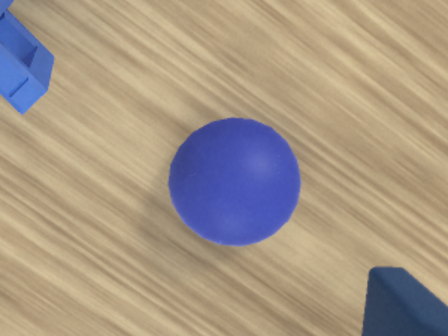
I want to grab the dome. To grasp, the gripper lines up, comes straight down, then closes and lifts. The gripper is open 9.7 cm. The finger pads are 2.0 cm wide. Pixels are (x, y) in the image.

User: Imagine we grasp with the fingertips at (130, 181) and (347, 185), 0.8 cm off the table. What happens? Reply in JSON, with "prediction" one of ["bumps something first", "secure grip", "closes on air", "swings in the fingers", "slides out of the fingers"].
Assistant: {"prediction": "secure grip"}
